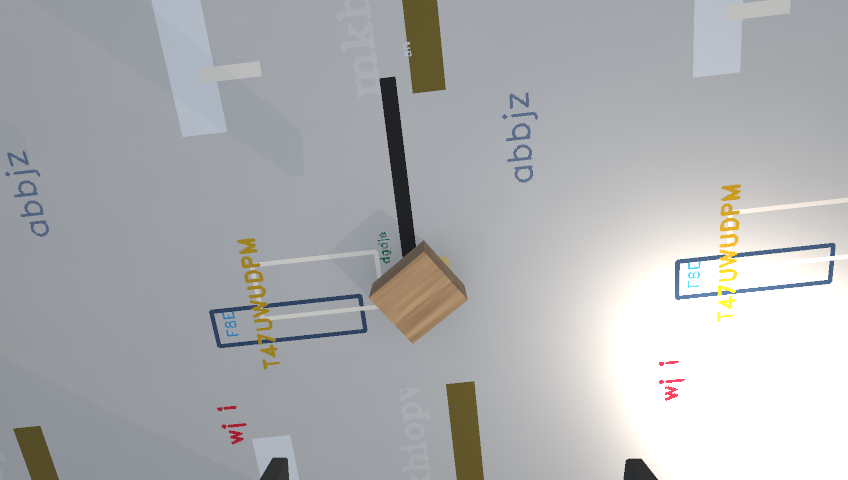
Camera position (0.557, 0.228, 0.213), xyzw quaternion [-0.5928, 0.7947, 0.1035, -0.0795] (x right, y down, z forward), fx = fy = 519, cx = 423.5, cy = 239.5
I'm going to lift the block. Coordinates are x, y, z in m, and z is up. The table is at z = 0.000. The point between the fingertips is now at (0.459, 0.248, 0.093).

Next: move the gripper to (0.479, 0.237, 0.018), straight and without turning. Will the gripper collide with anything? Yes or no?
No

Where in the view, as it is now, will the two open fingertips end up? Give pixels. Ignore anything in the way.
(344, 299) and (570, 301)
